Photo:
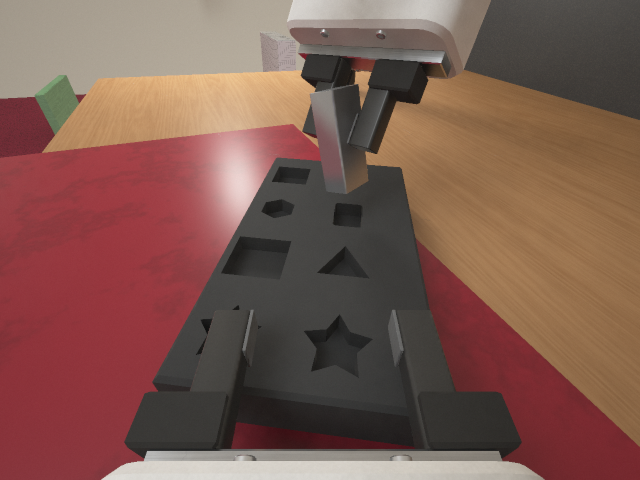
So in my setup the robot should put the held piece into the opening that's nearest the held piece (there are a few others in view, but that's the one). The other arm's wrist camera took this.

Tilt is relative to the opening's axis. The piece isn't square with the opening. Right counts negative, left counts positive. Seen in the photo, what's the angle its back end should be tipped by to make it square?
-13°

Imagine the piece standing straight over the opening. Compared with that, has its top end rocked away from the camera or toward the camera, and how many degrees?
Away from the camera, 10 degrees.

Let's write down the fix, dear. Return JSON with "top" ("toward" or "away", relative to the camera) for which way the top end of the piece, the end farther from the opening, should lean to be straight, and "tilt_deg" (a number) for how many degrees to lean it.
{"top": "toward", "tilt_deg": 10}

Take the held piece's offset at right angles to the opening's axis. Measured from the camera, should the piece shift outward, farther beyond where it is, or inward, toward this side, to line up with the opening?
Inward

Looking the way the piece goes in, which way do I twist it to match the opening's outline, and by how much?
Counterclockwise, 34°

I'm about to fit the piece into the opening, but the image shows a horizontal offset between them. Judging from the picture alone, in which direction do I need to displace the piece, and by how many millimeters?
Right, 2.1 mm.

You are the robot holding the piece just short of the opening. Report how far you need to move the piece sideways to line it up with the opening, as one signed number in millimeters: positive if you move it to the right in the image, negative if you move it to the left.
+2.1 mm
